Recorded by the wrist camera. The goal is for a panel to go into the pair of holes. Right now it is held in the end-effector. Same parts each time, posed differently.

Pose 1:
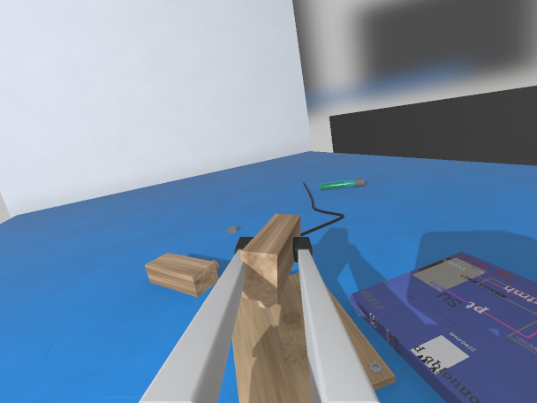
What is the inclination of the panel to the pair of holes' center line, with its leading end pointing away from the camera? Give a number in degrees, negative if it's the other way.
-1.3
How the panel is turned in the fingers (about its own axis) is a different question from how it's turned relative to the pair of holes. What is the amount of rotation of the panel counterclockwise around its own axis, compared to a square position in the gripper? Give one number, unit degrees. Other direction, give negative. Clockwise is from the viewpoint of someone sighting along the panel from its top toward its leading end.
-13.1
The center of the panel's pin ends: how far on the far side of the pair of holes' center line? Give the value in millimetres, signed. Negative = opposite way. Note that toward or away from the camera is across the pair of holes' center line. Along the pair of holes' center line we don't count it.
3.1
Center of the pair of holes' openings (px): (281, 295)

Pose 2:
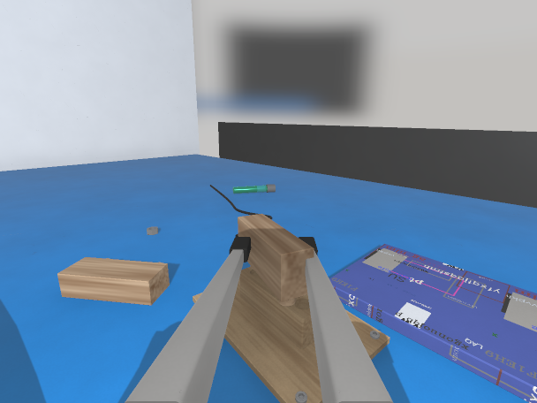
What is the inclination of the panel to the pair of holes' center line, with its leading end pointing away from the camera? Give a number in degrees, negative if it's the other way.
-2.2
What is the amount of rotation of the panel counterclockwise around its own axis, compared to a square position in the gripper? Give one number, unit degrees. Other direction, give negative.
26.3
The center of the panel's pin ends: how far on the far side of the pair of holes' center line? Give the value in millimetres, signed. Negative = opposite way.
-1.0
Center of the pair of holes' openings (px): (278, 286)

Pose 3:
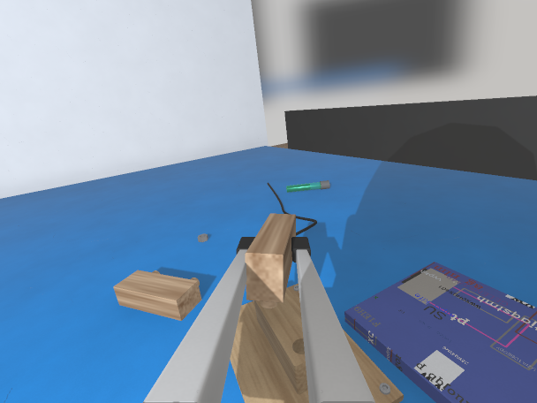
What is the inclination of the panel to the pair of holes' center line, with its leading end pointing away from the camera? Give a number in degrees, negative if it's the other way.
-5.1
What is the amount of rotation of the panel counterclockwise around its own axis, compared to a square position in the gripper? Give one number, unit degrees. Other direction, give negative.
-7.7
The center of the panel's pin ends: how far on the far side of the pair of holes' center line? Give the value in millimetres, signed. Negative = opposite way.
8.7
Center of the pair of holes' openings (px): (284, 320)

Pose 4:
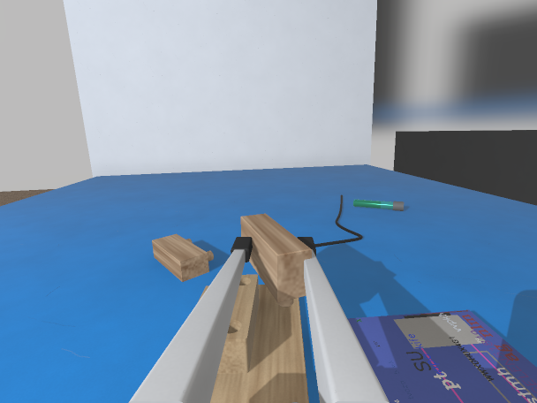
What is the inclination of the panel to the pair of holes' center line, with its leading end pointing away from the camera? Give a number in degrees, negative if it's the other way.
0.3
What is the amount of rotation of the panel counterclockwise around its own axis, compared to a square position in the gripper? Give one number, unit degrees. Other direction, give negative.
23.0
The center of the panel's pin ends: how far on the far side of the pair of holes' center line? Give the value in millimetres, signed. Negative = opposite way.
6.3
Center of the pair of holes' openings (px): (238, 301)

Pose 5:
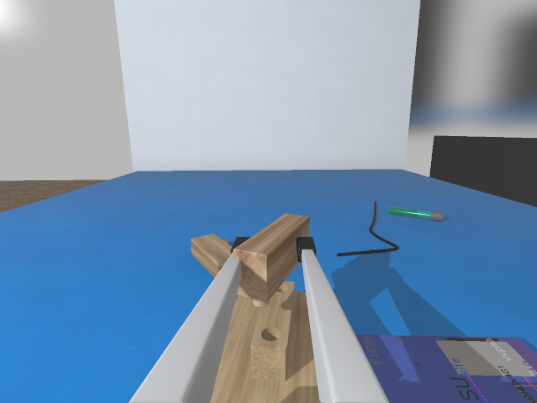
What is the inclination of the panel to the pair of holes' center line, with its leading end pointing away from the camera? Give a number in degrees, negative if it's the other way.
0.0
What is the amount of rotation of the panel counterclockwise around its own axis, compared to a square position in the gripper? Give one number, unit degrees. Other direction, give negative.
-23.0
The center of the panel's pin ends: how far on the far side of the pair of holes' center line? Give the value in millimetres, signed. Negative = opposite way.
7.3
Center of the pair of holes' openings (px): (276, 307)

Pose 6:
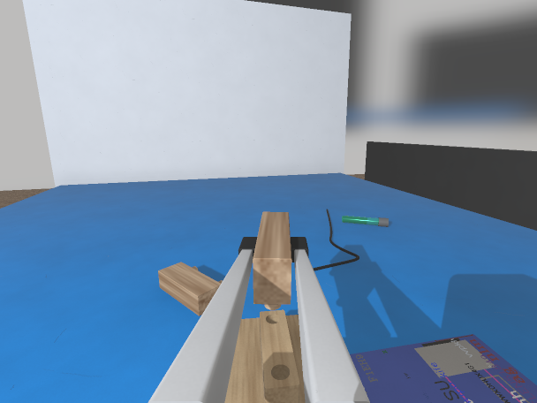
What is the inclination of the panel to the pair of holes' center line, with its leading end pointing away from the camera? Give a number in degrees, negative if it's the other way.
3.0
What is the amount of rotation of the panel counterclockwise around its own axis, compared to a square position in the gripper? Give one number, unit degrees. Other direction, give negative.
0.0
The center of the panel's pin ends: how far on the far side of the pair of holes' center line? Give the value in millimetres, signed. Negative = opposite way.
8.4
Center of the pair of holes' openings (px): (276, 342)

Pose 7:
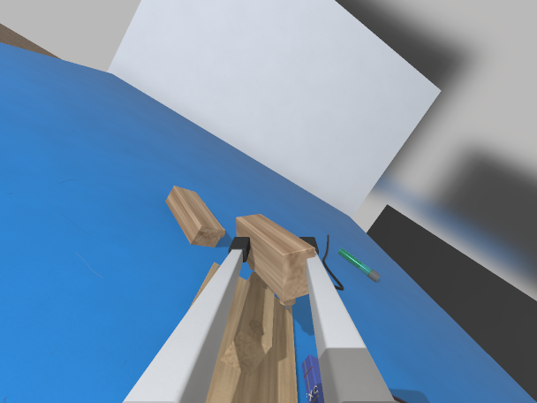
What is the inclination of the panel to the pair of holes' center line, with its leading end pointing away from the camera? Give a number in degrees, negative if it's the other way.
10.3
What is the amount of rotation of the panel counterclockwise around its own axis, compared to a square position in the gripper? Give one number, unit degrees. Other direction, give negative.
28.2
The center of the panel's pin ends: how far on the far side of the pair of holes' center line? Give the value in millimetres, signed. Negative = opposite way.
5.9
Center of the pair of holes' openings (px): (260, 302)

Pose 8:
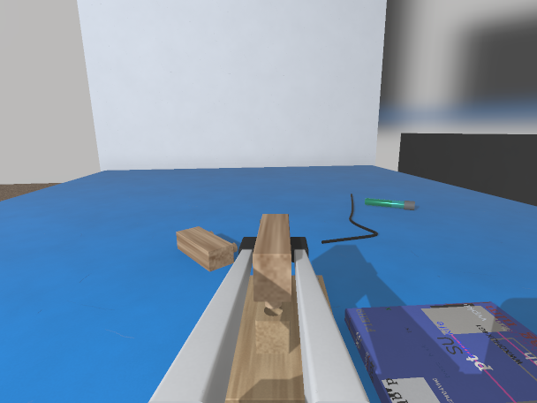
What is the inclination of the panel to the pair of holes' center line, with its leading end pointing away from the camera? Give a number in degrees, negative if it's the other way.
0.0
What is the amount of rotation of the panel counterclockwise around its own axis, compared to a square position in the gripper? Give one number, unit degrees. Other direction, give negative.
0.0
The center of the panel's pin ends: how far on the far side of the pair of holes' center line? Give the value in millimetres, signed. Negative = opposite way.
0.0
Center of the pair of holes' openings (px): (274, 287)
